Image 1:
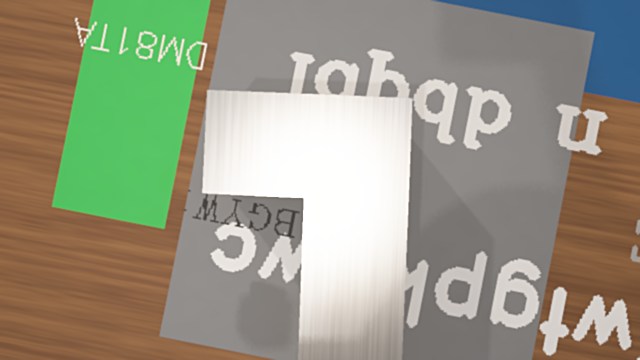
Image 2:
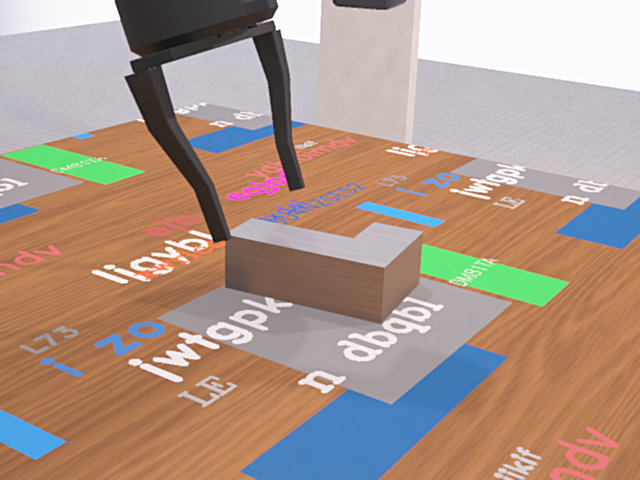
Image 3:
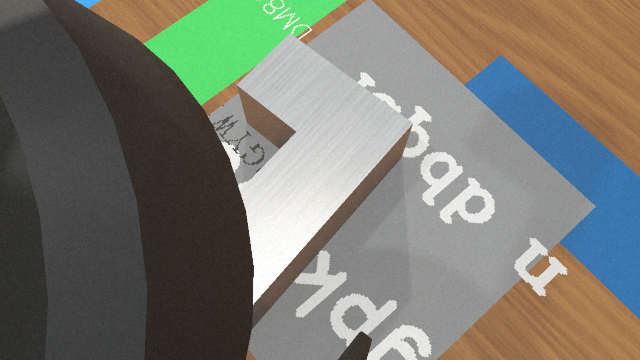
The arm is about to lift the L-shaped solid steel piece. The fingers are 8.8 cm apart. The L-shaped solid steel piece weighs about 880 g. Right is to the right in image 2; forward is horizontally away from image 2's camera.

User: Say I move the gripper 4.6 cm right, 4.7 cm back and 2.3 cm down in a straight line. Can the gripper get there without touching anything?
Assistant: No.
